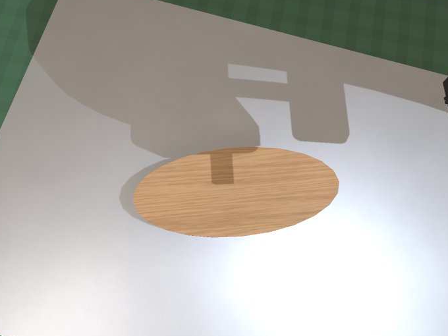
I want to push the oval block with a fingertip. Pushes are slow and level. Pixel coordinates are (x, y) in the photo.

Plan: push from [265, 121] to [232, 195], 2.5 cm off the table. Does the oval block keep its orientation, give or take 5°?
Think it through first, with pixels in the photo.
In the photo, it goes mostly down.
The center of mass is at [233, 194].
The push's line passes through the center of mass.
Pushing down, through the center of mass, slides it with almost no turn.
Answer: Yes.
